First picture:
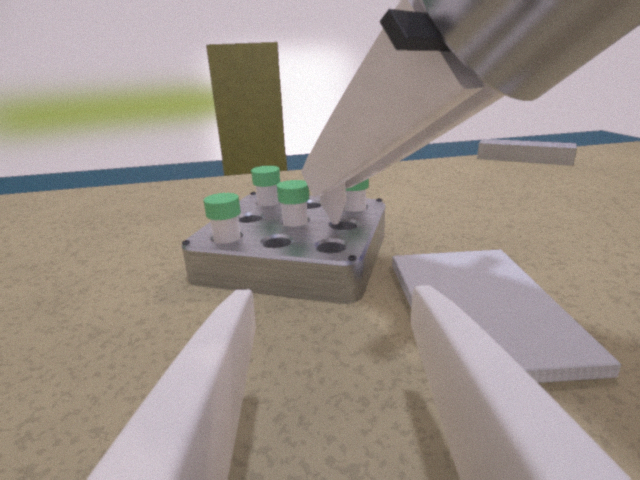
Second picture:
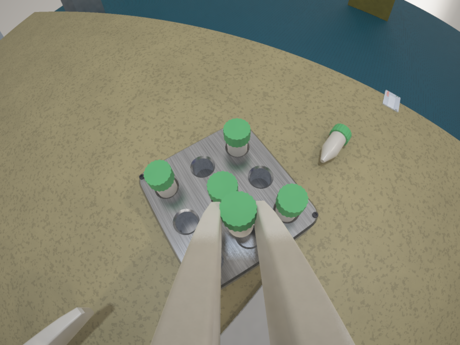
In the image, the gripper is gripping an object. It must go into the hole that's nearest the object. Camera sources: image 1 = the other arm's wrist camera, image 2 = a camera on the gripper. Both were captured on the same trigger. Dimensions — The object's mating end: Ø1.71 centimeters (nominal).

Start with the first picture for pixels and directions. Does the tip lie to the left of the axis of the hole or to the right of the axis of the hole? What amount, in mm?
Left, 5.6 mm
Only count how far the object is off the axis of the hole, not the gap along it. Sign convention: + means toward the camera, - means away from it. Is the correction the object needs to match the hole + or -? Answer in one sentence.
The correction is -.
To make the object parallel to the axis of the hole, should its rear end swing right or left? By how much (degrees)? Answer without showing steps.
Right, 4°
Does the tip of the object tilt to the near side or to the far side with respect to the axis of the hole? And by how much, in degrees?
0°
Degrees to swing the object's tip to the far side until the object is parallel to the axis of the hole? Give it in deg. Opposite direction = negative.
0
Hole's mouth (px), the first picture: [343, 224]
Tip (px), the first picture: [335, 223]
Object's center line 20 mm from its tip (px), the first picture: [332, 194]
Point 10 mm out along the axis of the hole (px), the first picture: [343, 209]
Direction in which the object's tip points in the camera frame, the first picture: [0.11, 0.90, 0.41]
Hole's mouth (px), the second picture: [249, 235]
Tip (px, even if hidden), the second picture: [241, 231]
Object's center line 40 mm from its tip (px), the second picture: [238, 212]
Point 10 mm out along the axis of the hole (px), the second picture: [249, 231]
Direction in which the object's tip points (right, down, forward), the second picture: [0.09, 0.50, 0.86]
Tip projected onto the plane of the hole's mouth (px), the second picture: [241, 232]
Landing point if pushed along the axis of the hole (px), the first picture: [335, 225]
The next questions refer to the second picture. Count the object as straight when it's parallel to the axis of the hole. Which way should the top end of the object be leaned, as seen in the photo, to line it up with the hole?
Right
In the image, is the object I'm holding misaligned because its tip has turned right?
Yes
